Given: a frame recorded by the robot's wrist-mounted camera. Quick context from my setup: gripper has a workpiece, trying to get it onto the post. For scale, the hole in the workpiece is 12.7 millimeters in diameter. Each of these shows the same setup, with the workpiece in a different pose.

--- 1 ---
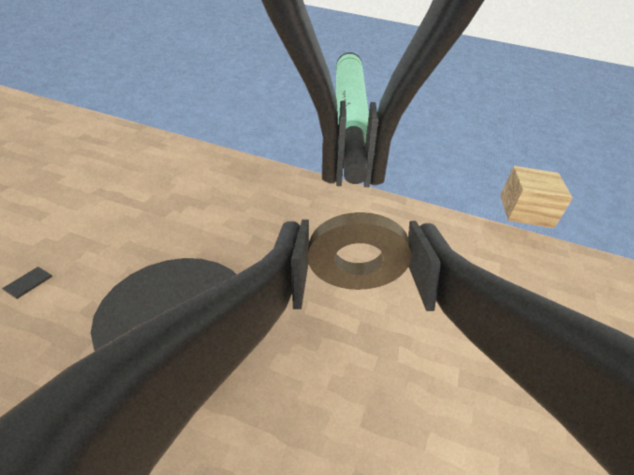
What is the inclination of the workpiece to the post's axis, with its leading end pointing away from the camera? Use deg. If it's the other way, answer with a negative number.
-6
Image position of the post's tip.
(355, 174)
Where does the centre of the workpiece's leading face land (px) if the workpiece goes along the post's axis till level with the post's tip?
(355, 183)
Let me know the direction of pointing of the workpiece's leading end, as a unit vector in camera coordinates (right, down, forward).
[0.02, -0.73, 0.69]

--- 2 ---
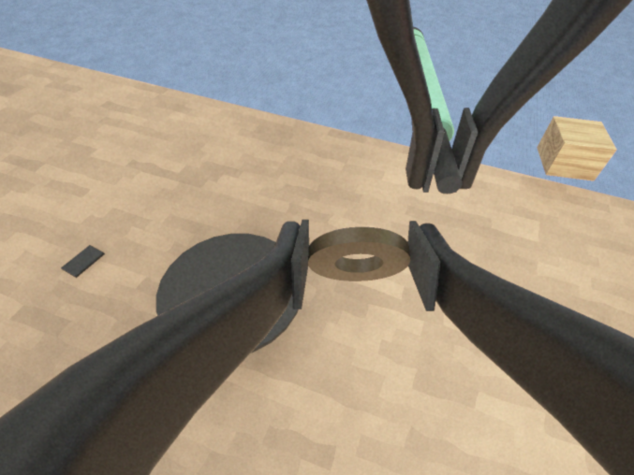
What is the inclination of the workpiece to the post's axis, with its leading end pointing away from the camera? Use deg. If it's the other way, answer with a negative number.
-13
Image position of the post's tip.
(449, 185)
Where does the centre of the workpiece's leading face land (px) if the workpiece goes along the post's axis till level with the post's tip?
(355, 182)
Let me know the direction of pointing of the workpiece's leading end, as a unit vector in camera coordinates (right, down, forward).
[-0.01, -0.89, 0.45]

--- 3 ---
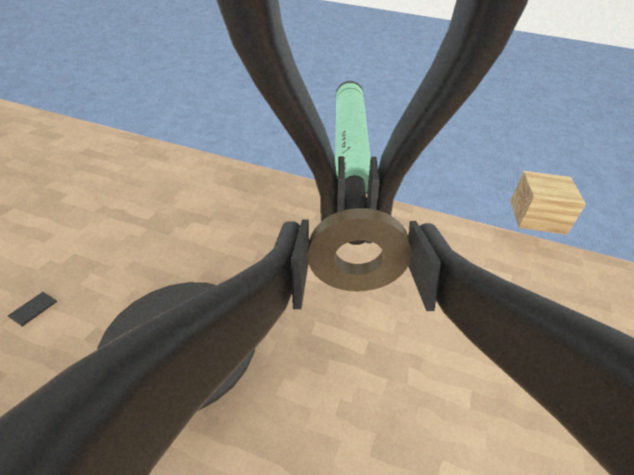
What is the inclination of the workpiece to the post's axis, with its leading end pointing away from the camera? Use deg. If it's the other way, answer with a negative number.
0
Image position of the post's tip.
(356, 235)
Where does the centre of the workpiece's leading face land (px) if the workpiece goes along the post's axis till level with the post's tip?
(357, 220)
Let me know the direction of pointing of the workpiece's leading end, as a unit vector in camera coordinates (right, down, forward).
[-0.01, -0.67, 0.74]

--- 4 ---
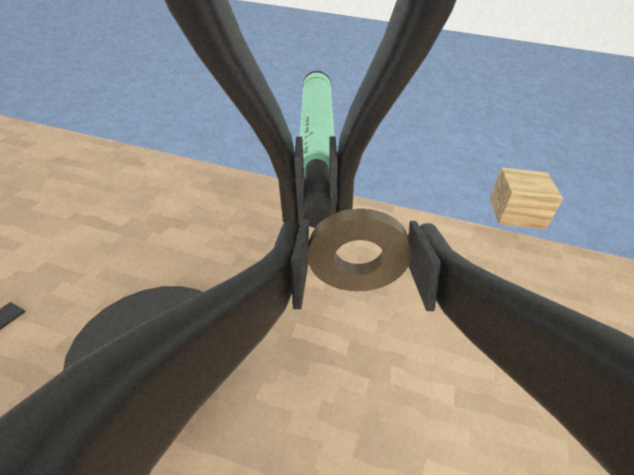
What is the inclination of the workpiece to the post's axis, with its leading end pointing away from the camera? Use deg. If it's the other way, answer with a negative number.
-1
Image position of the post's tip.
(316, 218)
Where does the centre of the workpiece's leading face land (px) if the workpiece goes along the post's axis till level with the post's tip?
(355, 219)
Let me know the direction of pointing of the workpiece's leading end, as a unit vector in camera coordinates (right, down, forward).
[0.01, -0.67, 0.74]

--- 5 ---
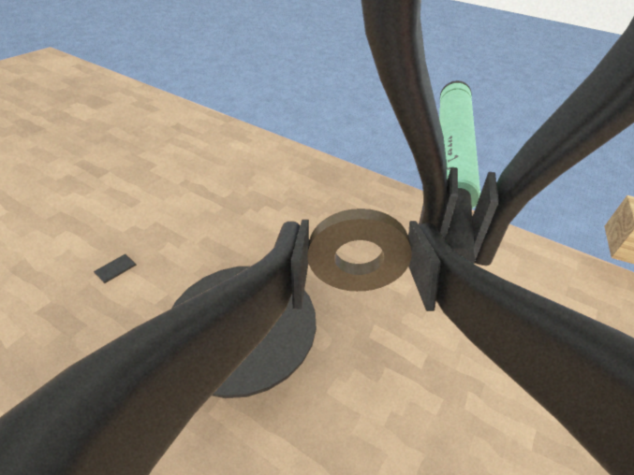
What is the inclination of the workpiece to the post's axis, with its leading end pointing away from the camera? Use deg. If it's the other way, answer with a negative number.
0
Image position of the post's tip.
(459, 258)
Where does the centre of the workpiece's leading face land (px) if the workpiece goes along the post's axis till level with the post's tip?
(360, 239)
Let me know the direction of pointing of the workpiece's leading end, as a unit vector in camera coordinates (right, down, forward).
[0.01, -0.67, 0.74]

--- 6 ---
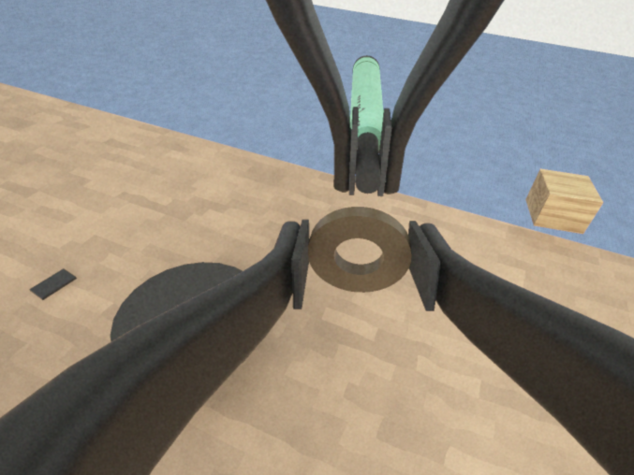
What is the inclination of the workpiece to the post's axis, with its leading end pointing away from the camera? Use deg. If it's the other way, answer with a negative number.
1
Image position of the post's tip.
(368, 183)
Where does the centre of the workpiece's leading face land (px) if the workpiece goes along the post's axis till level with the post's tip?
(360, 193)
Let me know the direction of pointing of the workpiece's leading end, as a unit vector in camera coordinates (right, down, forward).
[0.10, -0.64, 0.77]

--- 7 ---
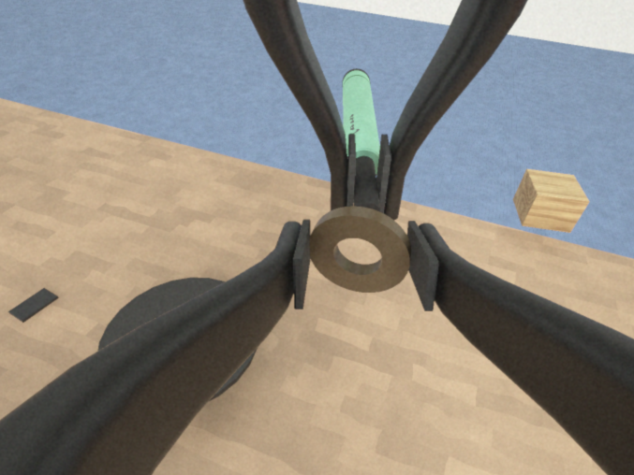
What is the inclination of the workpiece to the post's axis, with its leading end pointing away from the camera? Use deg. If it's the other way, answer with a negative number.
2
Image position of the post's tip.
(367, 213)
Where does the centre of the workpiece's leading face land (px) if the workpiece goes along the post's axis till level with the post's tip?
(358, 213)
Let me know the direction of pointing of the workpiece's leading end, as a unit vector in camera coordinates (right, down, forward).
[0.25, -0.63, 0.74]
